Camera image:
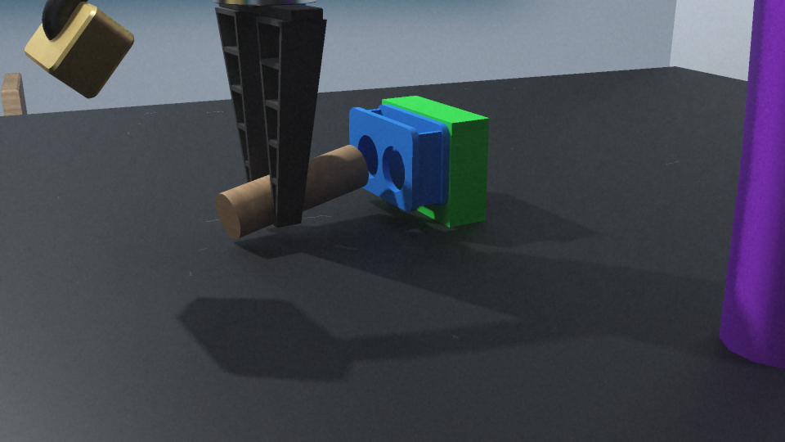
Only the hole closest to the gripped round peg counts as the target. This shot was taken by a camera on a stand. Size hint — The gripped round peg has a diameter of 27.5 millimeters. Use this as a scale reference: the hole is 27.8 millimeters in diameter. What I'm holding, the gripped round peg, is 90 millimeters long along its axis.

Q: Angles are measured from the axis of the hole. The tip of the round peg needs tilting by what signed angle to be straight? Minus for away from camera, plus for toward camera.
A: +5°
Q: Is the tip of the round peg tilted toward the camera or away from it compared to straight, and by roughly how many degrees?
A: Away from the camera, 5°
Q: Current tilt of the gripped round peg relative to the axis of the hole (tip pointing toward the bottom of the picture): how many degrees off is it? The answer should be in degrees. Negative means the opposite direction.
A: -11
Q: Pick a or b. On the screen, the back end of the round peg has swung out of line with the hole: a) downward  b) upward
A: a
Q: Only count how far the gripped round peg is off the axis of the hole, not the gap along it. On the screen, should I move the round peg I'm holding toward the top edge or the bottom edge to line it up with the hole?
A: top
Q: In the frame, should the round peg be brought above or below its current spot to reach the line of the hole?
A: Above
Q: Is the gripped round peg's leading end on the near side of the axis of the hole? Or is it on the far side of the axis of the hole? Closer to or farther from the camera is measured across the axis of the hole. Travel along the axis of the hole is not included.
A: near side
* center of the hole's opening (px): (367, 156)
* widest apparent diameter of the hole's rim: 44 px
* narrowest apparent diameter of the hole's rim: 20 px
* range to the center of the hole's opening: 52.4 cm
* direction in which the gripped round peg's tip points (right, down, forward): [0.78, -0.35, 0.52]
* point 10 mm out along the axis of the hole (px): (353, 159)
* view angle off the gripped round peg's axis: 60°
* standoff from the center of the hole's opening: 12.5 mm
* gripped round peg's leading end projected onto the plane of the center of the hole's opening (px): (373, 163)
